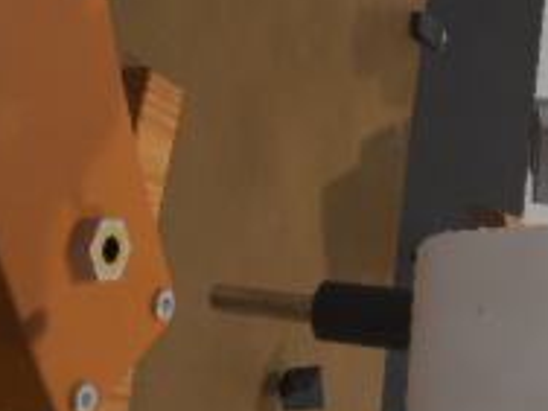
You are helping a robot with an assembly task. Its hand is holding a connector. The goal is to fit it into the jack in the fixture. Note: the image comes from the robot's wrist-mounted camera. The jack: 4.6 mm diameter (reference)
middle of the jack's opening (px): (110, 249)
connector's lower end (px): (212, 297)
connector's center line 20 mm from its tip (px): (337, 312)
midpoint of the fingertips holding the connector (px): (512, 299)
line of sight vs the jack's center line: 54 degrees
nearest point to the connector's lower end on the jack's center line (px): (221, 262)
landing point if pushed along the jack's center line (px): (101, 282)

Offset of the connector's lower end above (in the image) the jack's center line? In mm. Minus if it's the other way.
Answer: -5.2

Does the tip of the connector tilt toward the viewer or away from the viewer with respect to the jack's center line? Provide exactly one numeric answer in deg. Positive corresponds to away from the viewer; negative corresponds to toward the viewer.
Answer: 1
